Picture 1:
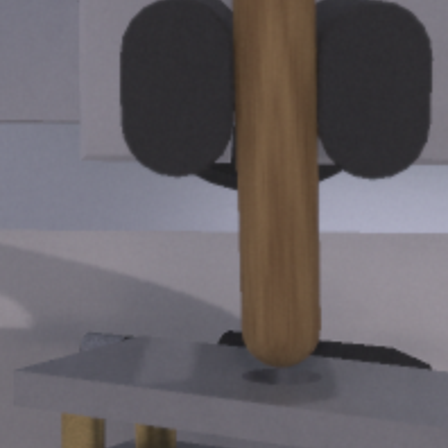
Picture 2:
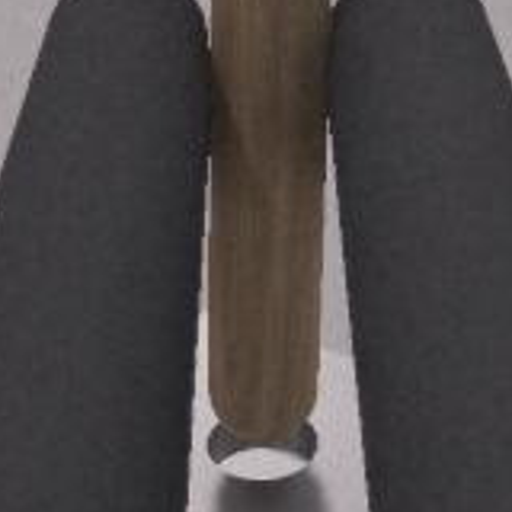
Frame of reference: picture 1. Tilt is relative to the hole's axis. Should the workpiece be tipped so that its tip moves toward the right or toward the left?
Its tip should move toward the left.
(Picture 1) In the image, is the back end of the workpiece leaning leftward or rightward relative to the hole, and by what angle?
Leftward, 2°
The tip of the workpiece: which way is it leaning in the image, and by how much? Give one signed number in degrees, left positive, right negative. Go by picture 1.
-2°
